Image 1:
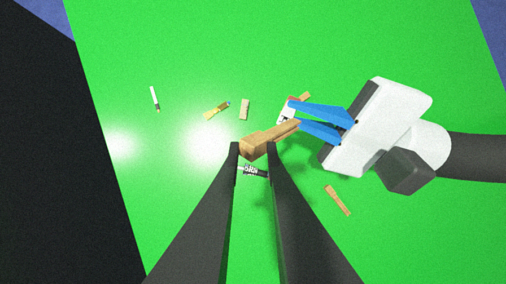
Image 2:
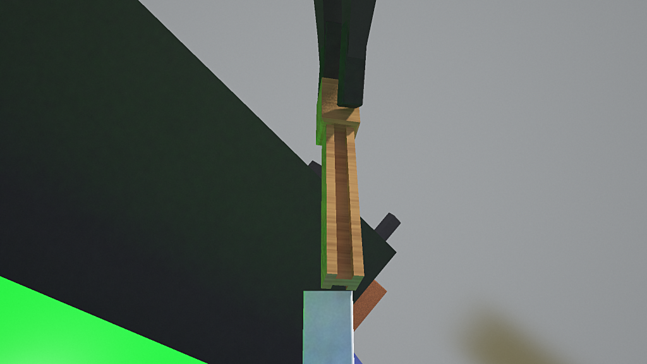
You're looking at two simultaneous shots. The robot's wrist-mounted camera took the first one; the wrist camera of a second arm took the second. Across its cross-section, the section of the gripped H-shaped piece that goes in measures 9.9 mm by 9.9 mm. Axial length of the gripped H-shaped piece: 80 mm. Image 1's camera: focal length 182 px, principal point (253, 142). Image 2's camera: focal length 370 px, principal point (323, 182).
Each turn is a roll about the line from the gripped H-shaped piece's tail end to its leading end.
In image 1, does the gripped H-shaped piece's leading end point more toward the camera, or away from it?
Away
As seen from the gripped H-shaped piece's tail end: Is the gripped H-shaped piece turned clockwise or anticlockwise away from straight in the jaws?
Clockwise
